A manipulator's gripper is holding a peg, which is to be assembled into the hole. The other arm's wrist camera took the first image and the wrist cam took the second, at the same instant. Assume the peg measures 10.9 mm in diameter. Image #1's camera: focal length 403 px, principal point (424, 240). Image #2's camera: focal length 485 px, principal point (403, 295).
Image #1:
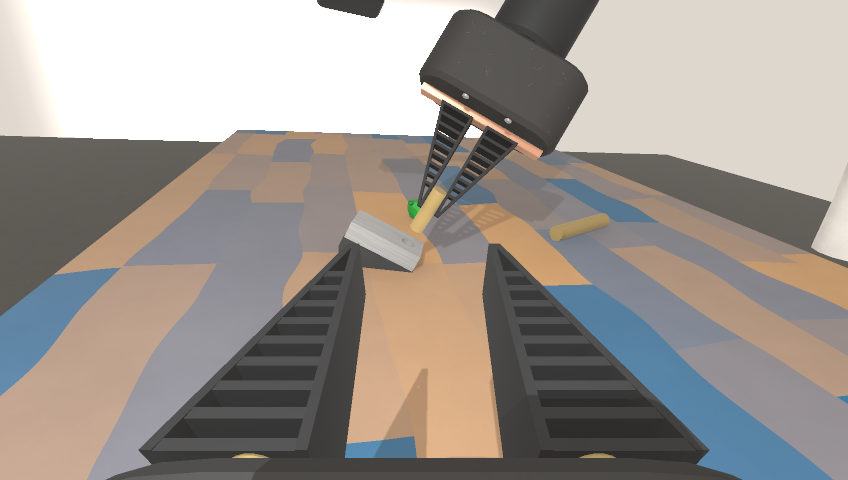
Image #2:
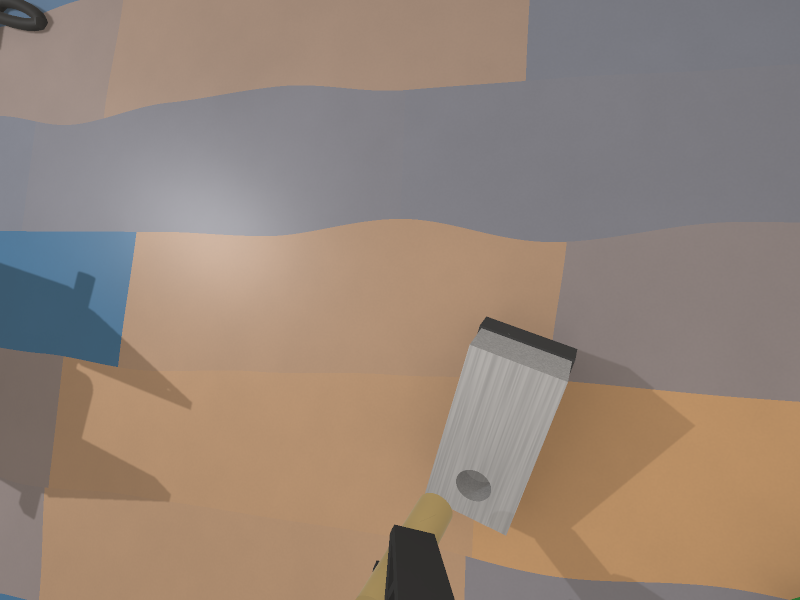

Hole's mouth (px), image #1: (408, 242)
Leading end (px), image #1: (416, 228)
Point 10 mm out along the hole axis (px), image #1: (413, 232)
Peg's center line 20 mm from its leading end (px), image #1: (429, 208)
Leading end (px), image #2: (435, 508)
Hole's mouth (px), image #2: (473, 485)
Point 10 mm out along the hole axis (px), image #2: (464, 506)
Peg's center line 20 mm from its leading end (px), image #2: (405, 560)
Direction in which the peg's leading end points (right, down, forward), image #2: [0.44, -0.30, 0.84]
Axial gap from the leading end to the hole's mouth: 16.9 mm
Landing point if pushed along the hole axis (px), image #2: (452, 474)
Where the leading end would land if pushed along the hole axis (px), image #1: (406, 246)
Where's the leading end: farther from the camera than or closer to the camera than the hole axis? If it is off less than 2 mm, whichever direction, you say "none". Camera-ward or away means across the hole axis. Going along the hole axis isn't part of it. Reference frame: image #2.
none
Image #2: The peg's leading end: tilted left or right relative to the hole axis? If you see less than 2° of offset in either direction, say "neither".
Right
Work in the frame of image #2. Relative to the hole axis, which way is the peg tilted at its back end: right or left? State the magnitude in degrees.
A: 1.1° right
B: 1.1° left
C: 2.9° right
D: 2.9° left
D
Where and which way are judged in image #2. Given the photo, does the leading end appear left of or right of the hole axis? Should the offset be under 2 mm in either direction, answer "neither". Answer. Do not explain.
Left
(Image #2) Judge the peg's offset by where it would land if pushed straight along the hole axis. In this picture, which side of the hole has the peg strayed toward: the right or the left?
It has strayed toward the left.
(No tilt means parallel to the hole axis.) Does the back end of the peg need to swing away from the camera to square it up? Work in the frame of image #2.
No
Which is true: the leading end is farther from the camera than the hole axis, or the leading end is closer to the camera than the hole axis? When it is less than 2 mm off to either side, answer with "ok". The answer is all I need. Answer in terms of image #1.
Closer
